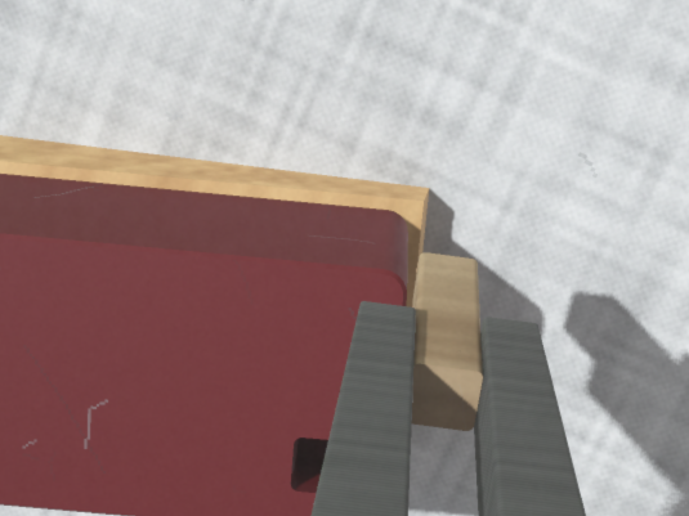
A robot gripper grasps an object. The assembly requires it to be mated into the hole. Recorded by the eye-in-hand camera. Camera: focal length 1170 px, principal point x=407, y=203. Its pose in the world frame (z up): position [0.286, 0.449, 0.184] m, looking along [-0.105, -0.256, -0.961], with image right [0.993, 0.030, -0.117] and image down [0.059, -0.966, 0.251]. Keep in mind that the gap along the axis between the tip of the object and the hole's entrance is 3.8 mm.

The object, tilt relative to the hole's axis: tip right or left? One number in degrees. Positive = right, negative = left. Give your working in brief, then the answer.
Tip at x=445, y=281
20 mm back along its center line: x=443, y=360
If it were straight, that would be at x=449, y=340
The difference has a component of 4.0 px left
At about 8.87 px/mm, that's 4.0 / 8.87 = 0.5 mm
Its tail end leans asin(0.5 / 20) = 1° that way, so its tip points right
Answer: 1
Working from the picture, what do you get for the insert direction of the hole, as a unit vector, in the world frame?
[-0.11, 0.01, -0.99]
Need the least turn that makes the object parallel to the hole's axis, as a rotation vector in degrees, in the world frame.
[-7, 2, 1]
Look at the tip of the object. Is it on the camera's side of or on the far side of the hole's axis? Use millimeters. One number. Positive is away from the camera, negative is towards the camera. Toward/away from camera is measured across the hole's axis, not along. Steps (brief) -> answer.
Tip at x=445, y=281, hole at x=322, y=466
Gap along the axis ≈ 3.8 mm
Pushed straight in, it lands at x=444, y=272
Its miss has a component of 201.3 px towards the camera
Scale that way ≈ 6.86 px/mm
Offset = 201.3 / 6.86 = 29.3 mm
Answer: -29.3
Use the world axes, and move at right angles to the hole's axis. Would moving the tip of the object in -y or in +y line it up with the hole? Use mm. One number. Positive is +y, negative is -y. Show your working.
Move right ≈ -14.8 mm, along [0.99, -0.04, -0.11]
Move away from the camera ≈ 29.4 mm, along [-0.04, -1.00, 0.00]
y: -14.8 × -0.04 + 29.4 × -1.0 = -28.8 mm
Answer: -28.8
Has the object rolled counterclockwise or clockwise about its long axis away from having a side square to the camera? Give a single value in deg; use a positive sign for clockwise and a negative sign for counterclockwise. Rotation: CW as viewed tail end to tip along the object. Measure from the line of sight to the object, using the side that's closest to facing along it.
7
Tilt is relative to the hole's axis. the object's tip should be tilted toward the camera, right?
no
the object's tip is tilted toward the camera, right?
yes
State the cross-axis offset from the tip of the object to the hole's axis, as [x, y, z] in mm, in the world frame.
[-15.7, -28.8, 1.6]
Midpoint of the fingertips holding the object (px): x=444, y=347
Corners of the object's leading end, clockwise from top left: x=419, y=251, x=478, y=259, x=469, y=311, x=412, y=303
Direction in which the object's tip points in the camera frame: [0.04, -0.38, 0.92]
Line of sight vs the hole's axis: 28 degrees
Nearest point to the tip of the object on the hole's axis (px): x=319, y=480
